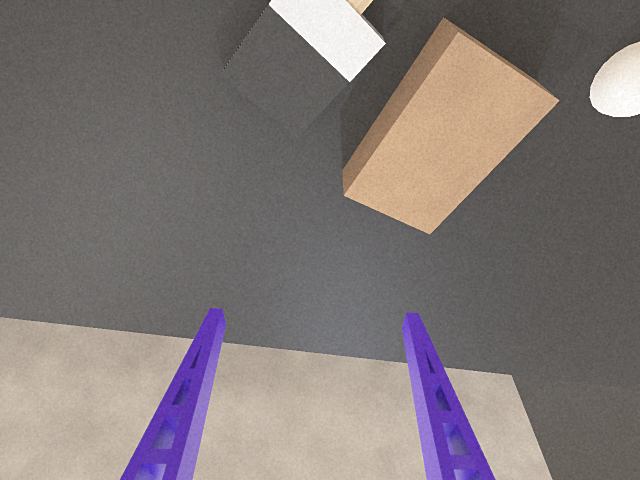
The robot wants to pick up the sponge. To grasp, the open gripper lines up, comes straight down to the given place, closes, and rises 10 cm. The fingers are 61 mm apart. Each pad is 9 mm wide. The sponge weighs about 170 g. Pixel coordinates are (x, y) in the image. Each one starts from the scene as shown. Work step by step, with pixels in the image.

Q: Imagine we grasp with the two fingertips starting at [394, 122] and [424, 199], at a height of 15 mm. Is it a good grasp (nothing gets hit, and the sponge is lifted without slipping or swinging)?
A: Way in: a finger hits the sponge at [403, 123].
Answer: No

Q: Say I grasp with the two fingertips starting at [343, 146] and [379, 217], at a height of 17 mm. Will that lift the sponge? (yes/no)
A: Way in: clear.
The fingers overlap it by 12 mm from their tips.
They meet a corner or a slope.
That's too steep for friction to hold.
Answer: no
